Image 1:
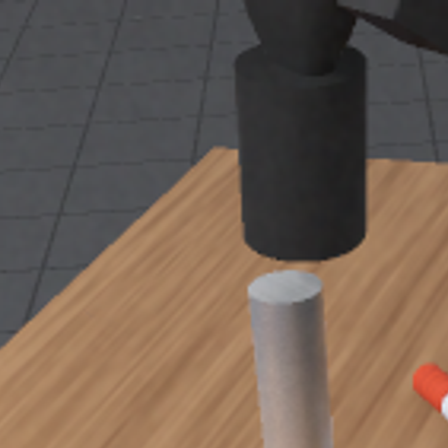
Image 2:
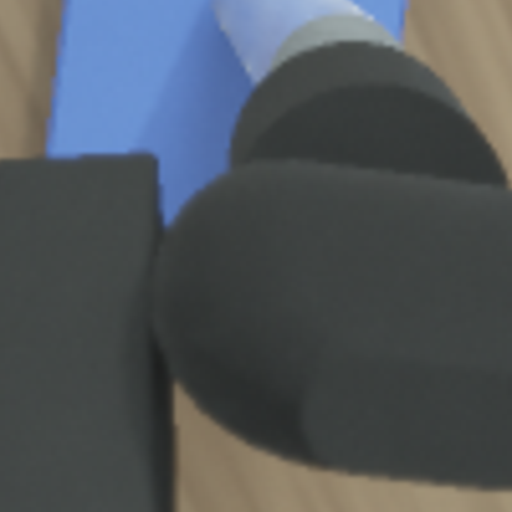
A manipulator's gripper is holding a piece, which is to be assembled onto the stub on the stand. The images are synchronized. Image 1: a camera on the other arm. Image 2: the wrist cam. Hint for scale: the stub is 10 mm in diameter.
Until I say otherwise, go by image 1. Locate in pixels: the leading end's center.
(304, 235)

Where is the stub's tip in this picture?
(285, 286)

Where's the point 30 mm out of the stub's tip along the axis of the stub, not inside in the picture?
(264, 45)

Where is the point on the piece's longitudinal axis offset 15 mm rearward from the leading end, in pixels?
(301, 119)

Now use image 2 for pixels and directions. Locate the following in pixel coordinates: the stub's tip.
(340, 86)

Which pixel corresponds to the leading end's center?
(352, 163)

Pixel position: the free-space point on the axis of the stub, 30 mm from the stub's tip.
(400, 154)

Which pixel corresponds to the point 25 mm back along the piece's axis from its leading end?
(375, 238)

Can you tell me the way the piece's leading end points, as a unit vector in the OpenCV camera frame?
[-0.09, -0.25, 0.96]

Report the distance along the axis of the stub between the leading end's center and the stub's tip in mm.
5.4 mm

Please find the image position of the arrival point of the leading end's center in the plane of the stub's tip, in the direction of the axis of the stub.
(342, 150)

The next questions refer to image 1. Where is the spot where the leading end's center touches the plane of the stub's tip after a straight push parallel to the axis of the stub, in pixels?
(307, 274)

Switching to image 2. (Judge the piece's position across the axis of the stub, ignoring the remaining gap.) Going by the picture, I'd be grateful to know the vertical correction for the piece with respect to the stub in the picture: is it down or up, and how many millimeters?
Up, 4.4 mm

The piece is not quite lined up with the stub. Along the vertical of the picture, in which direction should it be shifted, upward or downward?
Upward

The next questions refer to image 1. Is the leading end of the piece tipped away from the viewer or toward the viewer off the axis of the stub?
Away

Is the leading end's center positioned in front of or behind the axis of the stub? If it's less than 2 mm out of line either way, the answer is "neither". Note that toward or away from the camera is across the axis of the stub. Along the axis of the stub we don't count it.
Behind

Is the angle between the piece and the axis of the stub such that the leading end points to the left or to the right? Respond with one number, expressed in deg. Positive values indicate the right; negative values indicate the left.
-3

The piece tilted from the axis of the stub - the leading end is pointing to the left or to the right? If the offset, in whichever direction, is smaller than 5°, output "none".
none
